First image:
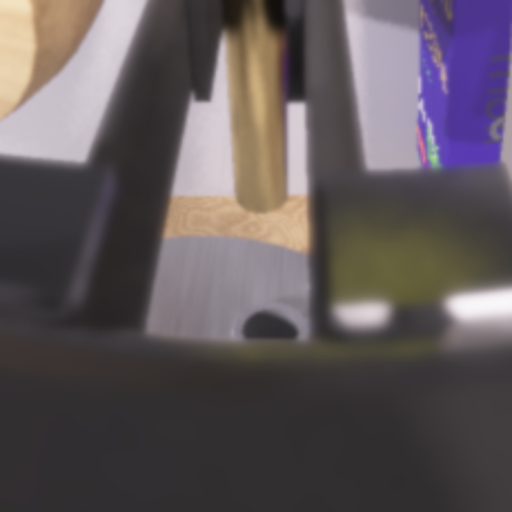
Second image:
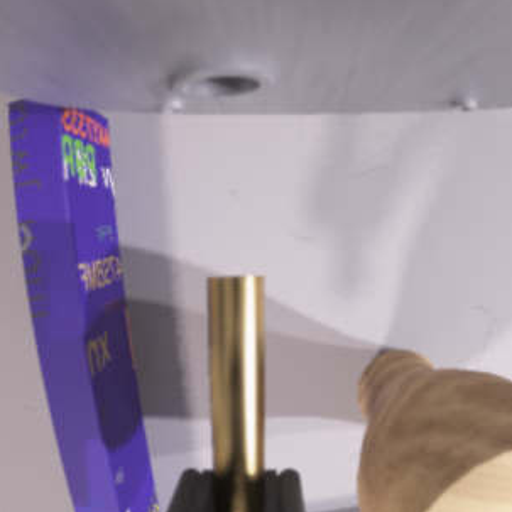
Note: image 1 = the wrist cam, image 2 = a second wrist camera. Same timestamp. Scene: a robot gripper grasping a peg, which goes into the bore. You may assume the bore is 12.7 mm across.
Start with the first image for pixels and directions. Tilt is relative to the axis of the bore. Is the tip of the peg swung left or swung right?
It's swung left.
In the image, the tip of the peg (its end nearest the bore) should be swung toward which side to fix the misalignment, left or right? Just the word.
right
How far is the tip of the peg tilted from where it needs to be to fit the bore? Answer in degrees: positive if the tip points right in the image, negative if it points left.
-3°
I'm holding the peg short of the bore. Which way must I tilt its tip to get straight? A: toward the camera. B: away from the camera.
A
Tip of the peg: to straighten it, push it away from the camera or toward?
Toward
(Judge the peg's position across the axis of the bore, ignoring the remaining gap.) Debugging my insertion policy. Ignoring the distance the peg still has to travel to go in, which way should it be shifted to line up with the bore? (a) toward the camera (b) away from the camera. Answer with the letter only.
a
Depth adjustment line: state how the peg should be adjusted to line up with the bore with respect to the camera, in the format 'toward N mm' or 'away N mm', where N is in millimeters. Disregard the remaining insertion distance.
toward 9.7 mm
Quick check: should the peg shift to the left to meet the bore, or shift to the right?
It should shift to the left.
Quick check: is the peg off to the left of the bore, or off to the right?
It's off to the right.
